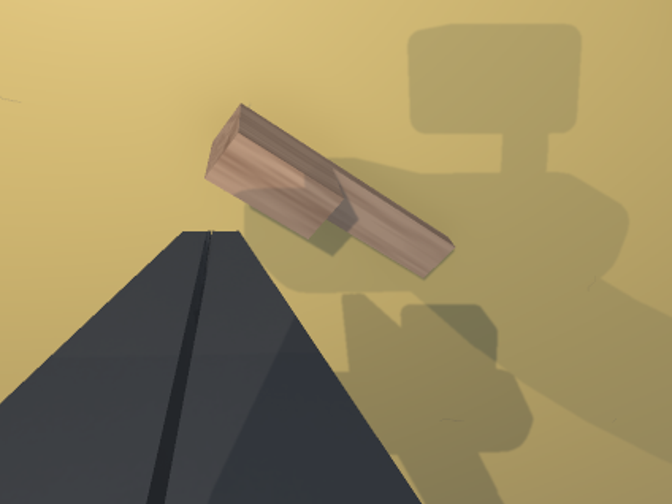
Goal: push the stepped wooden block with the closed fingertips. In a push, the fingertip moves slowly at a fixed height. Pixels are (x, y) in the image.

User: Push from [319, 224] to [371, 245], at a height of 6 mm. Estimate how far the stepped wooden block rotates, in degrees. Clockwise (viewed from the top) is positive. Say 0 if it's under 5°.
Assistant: 0
